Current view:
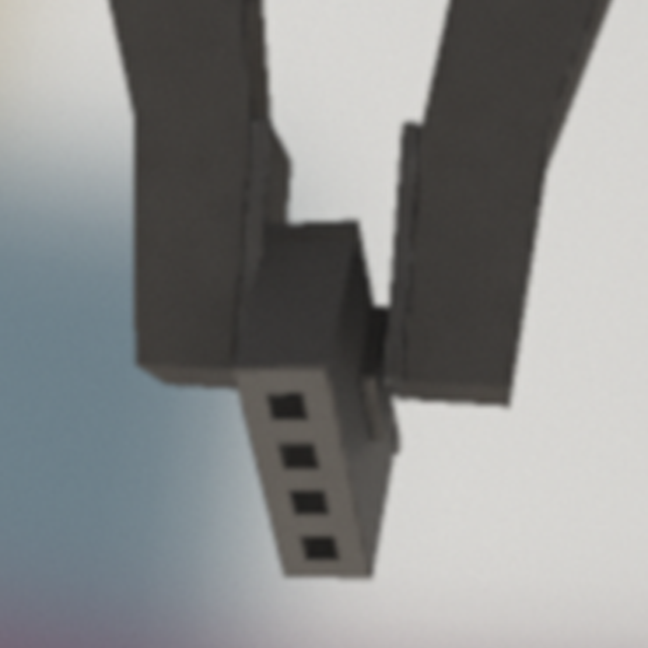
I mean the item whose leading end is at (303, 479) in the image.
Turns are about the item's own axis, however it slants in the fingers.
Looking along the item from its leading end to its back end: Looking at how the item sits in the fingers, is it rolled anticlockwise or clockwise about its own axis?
Anticlockwise

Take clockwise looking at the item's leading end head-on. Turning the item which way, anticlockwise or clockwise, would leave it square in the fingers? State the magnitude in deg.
Clockwise, 8°

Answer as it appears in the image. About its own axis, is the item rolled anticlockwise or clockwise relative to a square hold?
Anticlockwise

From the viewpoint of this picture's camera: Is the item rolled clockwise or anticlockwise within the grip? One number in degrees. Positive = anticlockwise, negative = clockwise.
8

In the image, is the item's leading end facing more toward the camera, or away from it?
Toward
